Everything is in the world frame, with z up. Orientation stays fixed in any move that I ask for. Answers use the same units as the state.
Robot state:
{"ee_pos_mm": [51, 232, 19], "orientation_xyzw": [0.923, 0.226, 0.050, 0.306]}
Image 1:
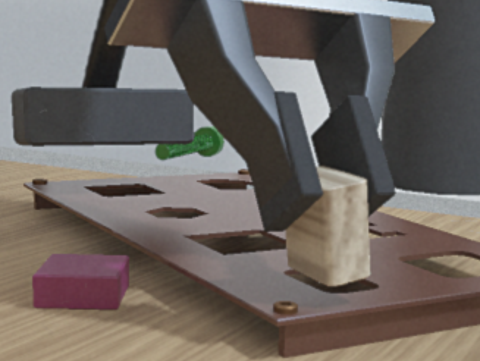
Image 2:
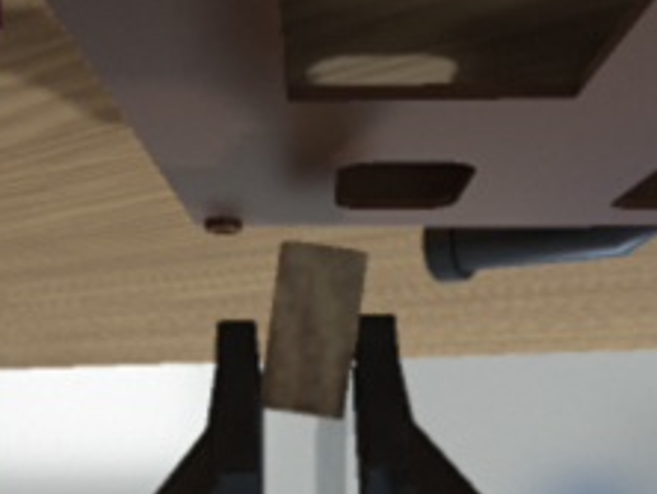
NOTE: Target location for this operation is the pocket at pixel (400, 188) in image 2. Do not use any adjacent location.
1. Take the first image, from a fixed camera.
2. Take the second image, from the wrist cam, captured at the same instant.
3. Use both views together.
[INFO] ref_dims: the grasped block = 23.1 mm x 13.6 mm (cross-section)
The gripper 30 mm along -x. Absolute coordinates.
[21, 232, 19]
